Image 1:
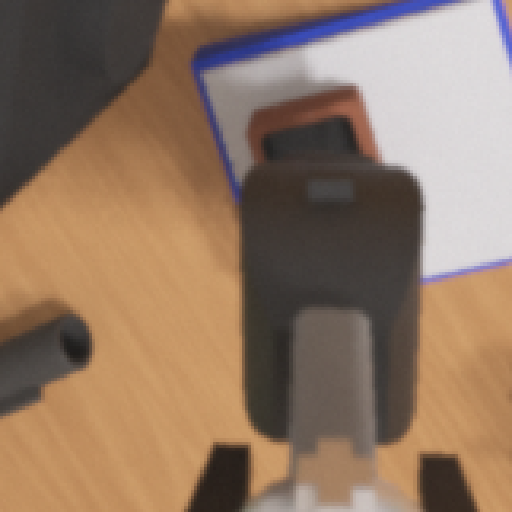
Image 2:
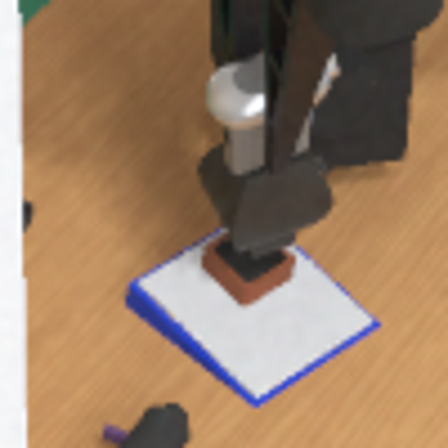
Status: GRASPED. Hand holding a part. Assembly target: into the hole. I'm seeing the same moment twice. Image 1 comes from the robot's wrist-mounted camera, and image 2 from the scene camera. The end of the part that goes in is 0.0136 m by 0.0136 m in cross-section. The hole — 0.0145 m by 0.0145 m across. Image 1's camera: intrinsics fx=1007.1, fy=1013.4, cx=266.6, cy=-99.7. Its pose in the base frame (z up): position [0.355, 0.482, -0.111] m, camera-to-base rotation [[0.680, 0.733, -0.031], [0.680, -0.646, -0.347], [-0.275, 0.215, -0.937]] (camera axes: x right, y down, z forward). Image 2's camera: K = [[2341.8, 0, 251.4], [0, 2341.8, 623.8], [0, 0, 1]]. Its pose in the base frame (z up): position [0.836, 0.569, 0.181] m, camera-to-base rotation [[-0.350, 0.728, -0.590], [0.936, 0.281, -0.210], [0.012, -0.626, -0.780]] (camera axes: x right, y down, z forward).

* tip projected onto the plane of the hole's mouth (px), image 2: (259, 258)
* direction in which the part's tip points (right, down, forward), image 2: [-0.01, 0.42, 0.91]
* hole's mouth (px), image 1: (317, 168)

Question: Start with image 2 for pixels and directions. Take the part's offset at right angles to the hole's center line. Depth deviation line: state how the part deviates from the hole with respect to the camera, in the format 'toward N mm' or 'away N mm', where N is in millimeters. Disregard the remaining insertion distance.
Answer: toward 1.0 mm

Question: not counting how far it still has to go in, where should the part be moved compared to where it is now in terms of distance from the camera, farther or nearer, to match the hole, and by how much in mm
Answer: farther, 1.0 mm
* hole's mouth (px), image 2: (250, 253)
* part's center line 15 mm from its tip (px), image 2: (265, 202)

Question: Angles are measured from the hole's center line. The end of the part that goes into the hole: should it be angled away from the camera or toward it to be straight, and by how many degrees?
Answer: Toward the camera, 8°

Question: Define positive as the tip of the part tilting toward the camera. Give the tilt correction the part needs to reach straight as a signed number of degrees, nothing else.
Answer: 8
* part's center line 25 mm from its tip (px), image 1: (330, 307)
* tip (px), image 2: (264, 234)
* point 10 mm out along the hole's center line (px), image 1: (313, 197)
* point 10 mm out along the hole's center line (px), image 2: (255, 229)
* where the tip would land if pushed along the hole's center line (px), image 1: (332, 159)
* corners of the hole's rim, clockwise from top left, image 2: (212, 249), (252, 225), (287, 258), (248, 282)

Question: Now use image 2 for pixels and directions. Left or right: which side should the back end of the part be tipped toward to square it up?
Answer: Right

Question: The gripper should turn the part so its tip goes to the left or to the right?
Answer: So the tip goes to the left.
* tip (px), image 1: (329, 187)

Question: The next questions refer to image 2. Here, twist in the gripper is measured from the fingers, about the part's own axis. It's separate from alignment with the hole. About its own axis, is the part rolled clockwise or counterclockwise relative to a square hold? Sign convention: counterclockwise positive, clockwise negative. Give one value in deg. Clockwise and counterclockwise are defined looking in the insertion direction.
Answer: 0

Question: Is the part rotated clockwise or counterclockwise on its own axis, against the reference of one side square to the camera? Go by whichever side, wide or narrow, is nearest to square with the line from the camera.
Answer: counterclockwise

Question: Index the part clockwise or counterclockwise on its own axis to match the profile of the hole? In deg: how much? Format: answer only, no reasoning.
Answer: 18° counterclockwise

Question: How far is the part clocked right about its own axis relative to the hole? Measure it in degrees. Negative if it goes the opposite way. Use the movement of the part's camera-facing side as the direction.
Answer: -18

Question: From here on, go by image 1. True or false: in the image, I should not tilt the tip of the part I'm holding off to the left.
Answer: True

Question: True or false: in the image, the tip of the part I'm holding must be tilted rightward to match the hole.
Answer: True
